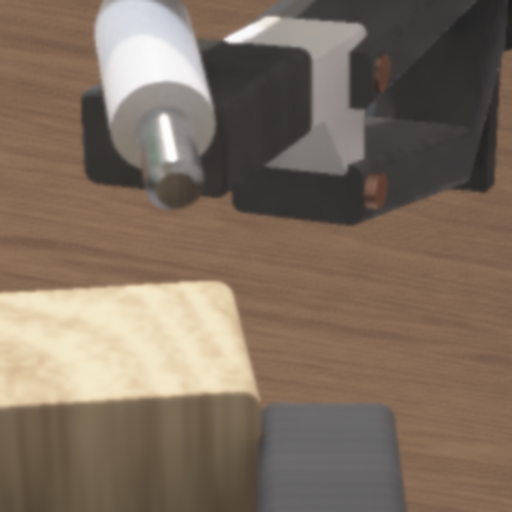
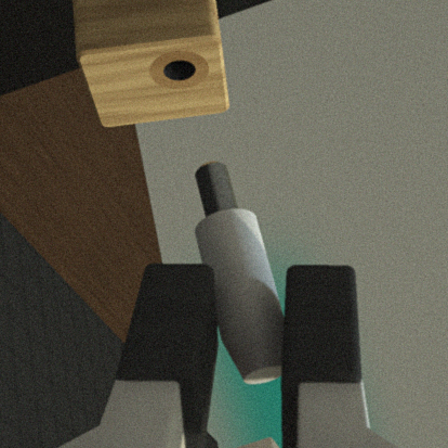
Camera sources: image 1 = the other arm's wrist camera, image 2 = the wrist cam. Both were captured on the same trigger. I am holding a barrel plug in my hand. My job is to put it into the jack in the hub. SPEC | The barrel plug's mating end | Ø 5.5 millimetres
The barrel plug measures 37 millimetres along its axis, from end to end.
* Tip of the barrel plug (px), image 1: [176, 190]
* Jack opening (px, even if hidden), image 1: [139, 368]
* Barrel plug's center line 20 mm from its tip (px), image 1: [153, 79]
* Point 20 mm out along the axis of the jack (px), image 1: [120, 250]
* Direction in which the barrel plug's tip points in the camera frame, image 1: [0.13, 0.67, -0.73]
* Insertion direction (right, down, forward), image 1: [0.12, 0.59, -0.80]
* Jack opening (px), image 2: [179, 70]
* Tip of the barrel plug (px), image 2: [210, 167]
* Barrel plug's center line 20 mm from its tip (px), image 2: [238, 275]
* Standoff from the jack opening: 25 mm
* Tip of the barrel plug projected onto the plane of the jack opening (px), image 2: [194, 47]
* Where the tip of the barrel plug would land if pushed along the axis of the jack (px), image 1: [207, 329]
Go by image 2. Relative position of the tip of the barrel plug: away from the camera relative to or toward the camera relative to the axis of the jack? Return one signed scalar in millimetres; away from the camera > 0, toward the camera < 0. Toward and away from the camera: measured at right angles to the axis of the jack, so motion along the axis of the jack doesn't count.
-6
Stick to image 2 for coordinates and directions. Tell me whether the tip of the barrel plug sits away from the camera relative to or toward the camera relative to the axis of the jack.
Toward
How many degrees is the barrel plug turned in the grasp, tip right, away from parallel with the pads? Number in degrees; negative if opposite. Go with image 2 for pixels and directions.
-15.7
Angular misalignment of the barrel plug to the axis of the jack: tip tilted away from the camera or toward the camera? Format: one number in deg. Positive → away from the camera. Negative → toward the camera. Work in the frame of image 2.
-0.5
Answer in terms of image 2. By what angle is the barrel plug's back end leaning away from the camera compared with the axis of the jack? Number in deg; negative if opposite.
+0.5
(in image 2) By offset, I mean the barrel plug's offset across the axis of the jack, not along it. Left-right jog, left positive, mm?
3 mm
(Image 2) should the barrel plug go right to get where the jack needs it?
no
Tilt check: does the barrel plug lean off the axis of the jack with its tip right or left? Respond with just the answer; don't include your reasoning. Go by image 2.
Left
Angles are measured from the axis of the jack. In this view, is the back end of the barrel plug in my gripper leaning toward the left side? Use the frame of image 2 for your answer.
No
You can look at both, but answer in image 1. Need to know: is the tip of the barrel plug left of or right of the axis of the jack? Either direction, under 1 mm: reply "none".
Right
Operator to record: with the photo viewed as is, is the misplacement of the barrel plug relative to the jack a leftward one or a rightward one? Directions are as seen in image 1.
Rightward
